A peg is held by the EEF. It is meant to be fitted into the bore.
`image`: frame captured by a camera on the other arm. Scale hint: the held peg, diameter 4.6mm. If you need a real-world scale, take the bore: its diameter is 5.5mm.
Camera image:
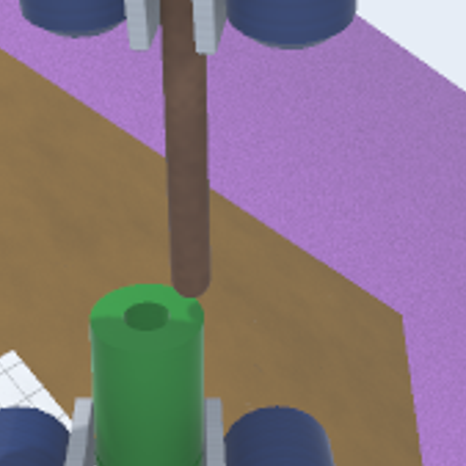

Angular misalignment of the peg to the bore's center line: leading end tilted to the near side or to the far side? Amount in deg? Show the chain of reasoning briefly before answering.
If it were straight, the peg would be seen about 56° from end-on
It's seen about 54° from end-on
Its rear end leans 56 - 54 = 2° to the near side, so its leading end points to the far side
Answer: Far side, 2 degrees
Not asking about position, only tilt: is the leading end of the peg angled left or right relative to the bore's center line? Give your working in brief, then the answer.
Leading end at [191, 294]
30 mm back along its center line: [184, 54]
If it were straight, that would be at [192, 52]
The difference has a component of 8.1 px left
At about 9.55 px/mm, that's 8.1 / 9.55 = 0.8 mm
Its rear end leans asin(0.8 / 30) = 2° that way, so its leading end points right
Answer: Right
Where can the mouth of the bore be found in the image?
[147, 316]
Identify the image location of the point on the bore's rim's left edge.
[123, 316]
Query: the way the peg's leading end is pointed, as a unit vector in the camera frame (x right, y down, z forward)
[0.03, 0.92, 0.39]
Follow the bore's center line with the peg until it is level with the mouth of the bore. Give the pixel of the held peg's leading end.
[191, 306]
